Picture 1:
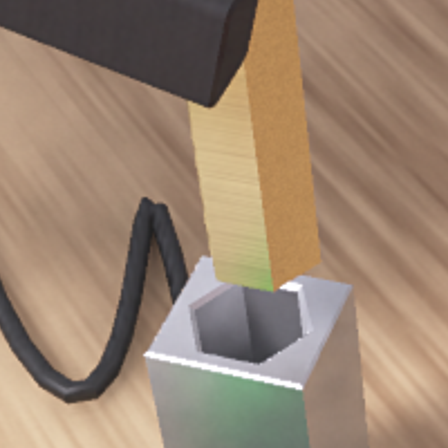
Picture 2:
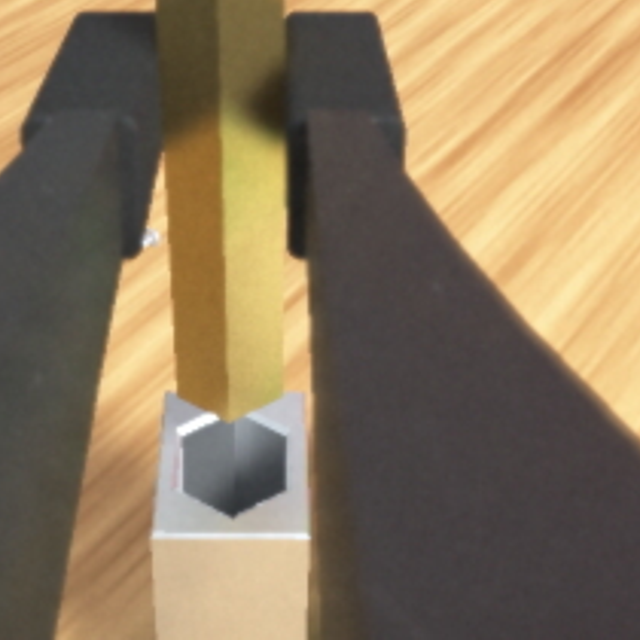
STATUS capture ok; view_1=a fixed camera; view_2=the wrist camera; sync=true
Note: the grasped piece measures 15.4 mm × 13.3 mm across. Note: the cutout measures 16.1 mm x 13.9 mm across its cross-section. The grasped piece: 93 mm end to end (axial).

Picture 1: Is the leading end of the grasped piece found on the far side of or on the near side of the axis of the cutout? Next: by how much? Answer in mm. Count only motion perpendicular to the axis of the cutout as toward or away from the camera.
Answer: near side, 1.2 mm

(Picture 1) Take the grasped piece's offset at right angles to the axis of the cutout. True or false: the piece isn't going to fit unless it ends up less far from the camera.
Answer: False

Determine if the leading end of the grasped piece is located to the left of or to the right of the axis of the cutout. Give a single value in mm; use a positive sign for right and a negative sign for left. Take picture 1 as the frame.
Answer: 3.0

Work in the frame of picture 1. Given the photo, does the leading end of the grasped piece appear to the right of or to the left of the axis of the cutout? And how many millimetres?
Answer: right, 3.0 mm

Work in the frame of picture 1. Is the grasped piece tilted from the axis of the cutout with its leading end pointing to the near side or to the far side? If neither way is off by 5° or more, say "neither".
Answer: neither

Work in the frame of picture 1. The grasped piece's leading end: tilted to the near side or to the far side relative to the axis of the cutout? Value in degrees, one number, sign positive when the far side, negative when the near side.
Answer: -0.7
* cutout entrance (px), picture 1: (249, 317)
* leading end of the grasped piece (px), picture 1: (264, 251)
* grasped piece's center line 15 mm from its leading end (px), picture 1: (251, 159)
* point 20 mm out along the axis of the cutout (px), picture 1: (232, 203)
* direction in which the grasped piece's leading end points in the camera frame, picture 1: [0.11, 0.74, 0.66]
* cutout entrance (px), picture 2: (233, 458)
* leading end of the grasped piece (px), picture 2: (230, 372)
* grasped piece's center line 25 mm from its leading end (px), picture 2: (227, 225)
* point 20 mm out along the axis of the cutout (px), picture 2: (232, 350)
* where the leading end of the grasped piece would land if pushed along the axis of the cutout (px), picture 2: (231, 437)
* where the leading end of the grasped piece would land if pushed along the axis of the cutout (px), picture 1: (273, 320)

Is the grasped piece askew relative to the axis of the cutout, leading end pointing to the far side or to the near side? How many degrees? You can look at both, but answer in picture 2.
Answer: 0.0°
